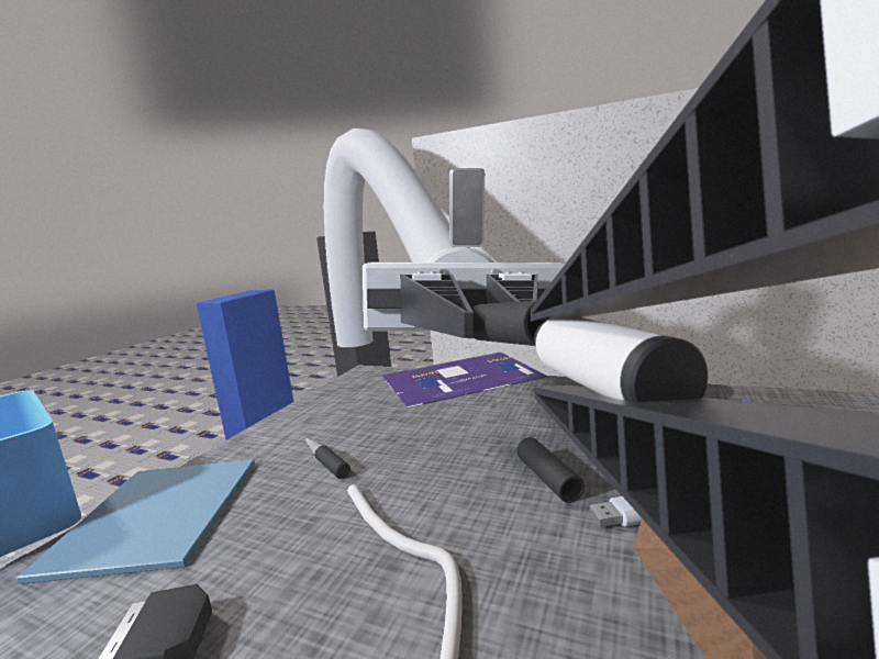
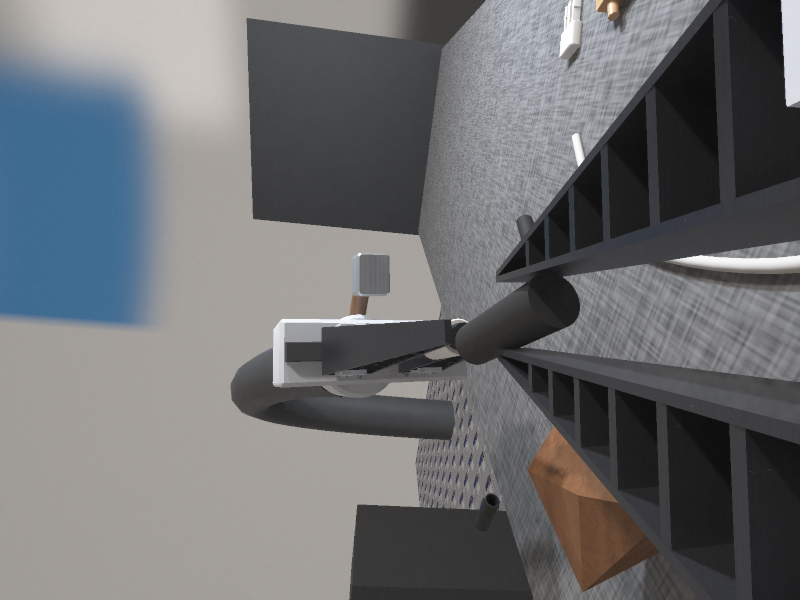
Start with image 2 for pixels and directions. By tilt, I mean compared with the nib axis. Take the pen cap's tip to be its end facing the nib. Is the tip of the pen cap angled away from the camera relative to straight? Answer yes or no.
no

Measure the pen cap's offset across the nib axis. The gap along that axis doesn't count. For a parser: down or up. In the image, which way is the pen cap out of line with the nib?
down

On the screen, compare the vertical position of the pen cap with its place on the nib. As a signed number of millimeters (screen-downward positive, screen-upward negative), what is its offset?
+4.5 mm

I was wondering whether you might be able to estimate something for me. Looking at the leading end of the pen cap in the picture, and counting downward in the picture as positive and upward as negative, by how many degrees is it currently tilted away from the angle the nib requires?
+7.4°

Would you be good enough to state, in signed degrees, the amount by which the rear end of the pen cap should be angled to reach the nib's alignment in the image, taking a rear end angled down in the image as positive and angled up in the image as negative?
+7.4°

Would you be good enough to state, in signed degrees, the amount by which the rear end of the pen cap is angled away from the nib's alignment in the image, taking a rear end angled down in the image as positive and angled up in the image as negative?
-7.4°

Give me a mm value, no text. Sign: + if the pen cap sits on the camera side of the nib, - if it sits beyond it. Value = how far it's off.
3.5
